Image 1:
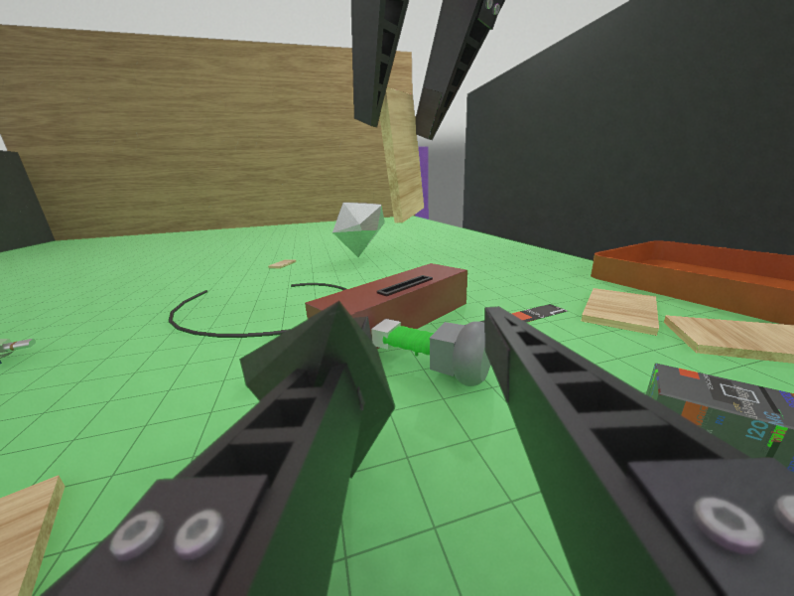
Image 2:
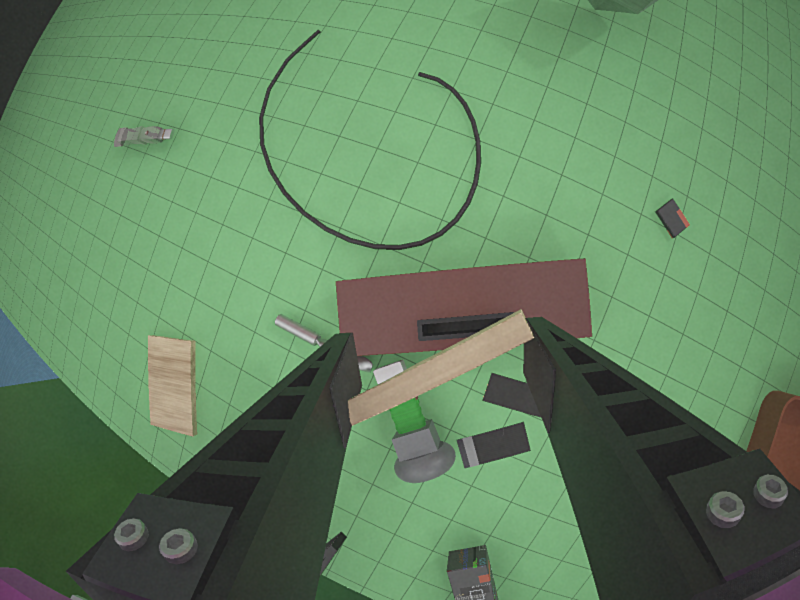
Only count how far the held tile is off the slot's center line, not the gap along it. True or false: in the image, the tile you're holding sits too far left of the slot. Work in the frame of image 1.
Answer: False

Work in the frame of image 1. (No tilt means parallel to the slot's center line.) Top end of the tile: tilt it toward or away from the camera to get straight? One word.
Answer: away

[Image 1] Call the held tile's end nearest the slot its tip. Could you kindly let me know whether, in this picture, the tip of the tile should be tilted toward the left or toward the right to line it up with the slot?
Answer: The tip should be tilted toward the left.

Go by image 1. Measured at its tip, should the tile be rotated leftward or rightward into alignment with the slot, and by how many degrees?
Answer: Leftward, 5°

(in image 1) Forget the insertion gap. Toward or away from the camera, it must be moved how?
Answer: Away from the camera

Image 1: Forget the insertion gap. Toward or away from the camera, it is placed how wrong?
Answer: Too much toward the camera
